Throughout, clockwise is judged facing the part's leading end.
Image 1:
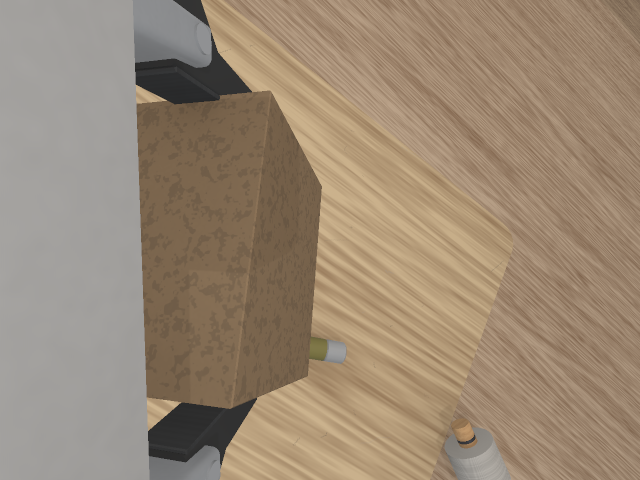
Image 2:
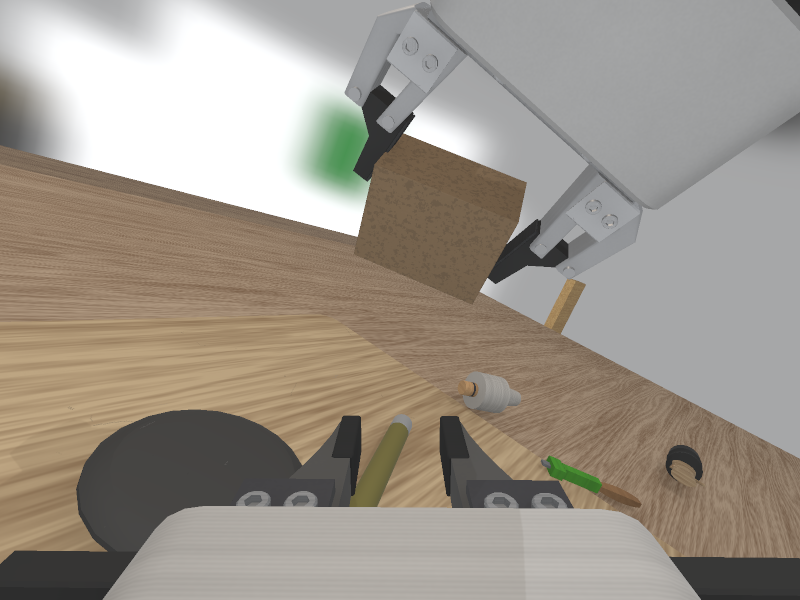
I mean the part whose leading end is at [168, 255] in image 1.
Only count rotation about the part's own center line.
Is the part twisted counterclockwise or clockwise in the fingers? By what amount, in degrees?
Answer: 19 deg counterclockwise
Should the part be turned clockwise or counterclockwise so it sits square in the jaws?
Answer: Clockwise
